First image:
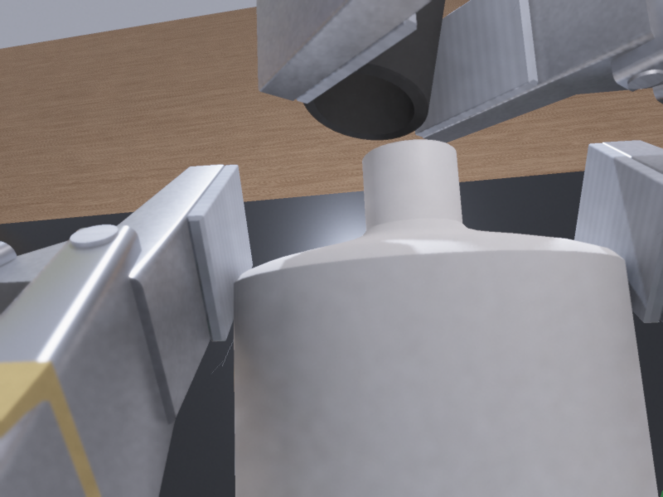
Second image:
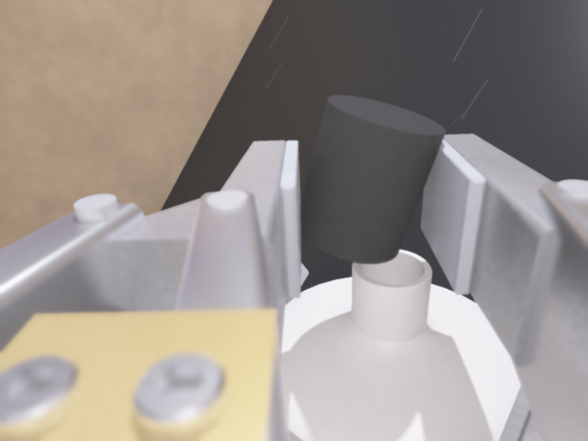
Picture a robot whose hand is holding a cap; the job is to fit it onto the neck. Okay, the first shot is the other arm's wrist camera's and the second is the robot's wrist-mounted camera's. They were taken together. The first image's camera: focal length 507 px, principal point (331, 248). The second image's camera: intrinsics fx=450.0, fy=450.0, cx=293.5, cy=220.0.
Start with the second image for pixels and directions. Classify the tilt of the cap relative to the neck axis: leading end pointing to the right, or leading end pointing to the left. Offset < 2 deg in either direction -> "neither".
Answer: Left

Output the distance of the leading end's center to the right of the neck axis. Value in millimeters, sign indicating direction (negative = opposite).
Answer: -9
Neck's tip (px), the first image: (408, 156)
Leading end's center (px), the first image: (363, 106)
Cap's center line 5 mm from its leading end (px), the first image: (368, 81)
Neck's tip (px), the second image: (391, 266)
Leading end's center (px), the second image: (346, 234)
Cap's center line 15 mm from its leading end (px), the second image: (369, 165)
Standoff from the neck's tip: 7 mm
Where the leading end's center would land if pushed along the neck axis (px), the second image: (346, 265)
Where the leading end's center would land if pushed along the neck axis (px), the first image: (365, 148)

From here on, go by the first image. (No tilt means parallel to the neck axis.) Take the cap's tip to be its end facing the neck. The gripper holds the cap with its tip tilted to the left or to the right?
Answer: The tip is tilted to the left.

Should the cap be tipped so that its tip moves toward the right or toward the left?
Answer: Its tip should move toward the right.
